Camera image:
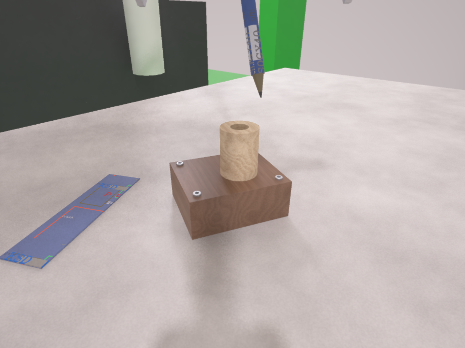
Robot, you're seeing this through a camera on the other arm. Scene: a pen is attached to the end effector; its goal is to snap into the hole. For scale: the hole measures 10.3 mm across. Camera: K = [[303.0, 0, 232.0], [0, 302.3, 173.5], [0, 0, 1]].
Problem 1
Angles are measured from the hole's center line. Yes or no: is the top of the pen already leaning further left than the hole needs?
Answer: yes
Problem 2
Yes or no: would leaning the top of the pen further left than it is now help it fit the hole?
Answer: no
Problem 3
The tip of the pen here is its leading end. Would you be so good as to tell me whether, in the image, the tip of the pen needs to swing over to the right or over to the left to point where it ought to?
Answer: It needs to swing 10° over to the left.
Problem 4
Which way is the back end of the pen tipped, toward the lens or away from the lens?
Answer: Away from the lens
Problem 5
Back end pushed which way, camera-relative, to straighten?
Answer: Toward the camera.
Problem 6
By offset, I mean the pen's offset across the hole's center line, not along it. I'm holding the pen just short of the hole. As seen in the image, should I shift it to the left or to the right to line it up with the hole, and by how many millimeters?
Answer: To the left, 11 mm
